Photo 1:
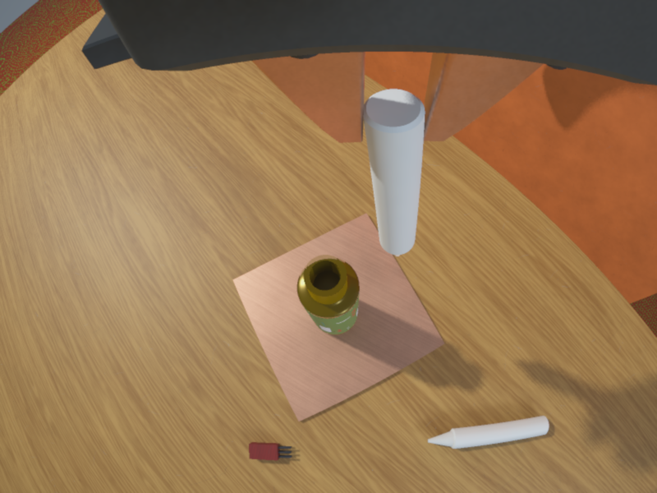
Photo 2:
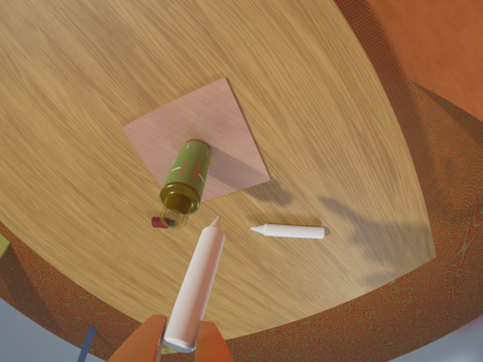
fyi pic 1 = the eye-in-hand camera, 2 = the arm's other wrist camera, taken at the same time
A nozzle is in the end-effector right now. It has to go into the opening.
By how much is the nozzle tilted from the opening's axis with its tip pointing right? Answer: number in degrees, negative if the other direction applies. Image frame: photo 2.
6.9

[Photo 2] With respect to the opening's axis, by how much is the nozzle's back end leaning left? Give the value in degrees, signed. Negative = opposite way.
6.9

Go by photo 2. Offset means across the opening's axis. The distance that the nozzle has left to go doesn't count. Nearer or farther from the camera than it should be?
nearer

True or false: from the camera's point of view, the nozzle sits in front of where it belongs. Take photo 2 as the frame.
True

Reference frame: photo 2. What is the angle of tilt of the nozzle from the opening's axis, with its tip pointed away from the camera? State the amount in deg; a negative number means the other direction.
1.0

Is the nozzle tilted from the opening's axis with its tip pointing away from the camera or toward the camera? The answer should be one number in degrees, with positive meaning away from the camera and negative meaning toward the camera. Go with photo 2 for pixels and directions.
1.0
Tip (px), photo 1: (397, 254)
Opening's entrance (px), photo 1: (324, 275)
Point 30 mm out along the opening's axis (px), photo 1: (319, 253)
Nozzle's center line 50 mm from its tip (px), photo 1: (396, 198)
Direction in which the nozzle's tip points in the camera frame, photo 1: [0.18, 0.39, 0.90]
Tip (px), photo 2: (219, 217)
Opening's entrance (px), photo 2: (173, 219)
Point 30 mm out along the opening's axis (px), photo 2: (162, 251)
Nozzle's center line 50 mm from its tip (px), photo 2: (200, 275)
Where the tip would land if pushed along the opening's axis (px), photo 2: (219, 214)
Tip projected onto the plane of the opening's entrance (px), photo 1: (396, 256)
